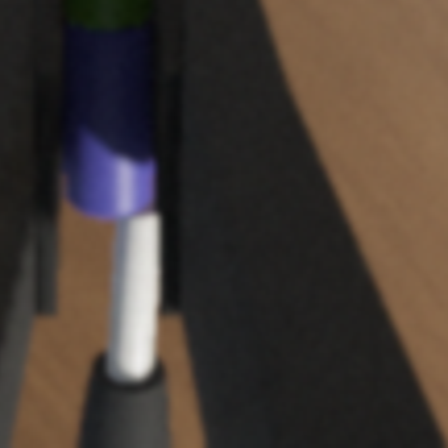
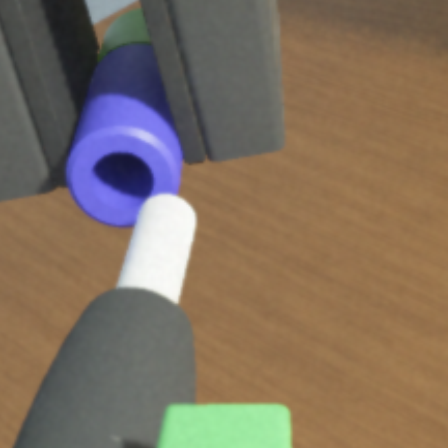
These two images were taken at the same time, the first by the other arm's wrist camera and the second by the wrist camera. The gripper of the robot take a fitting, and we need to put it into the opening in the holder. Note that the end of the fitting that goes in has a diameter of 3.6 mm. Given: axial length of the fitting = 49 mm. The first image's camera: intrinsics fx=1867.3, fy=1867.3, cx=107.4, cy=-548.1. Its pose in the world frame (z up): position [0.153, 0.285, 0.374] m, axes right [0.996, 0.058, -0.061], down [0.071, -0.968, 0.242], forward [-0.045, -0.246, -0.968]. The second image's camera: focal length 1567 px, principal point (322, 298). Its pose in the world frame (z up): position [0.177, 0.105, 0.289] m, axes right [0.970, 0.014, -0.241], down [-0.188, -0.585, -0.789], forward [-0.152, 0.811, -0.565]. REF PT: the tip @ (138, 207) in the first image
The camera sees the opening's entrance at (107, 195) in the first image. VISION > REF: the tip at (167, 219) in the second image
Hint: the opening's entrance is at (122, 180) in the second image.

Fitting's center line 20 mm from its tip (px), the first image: (124, 430)
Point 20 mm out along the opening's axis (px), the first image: (107, 422)
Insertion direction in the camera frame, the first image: [0.00, -0.99, -0.14]
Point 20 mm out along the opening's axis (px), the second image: (88, 340)
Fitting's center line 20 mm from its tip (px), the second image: (121, 390)
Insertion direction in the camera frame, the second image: [-0.02, -0.49, 0.87]
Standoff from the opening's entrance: 2 mm
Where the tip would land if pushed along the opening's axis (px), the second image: (169, 203)
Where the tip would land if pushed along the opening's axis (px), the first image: (138, 181)
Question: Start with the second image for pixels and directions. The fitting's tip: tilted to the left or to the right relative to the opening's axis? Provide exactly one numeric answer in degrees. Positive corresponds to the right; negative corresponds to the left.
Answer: 3
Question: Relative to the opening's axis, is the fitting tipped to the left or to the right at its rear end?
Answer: Left
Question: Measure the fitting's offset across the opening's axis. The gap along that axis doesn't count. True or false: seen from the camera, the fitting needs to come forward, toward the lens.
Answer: True
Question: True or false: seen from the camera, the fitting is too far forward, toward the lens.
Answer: False
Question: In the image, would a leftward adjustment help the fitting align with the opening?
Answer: Yes
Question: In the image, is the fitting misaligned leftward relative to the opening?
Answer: No
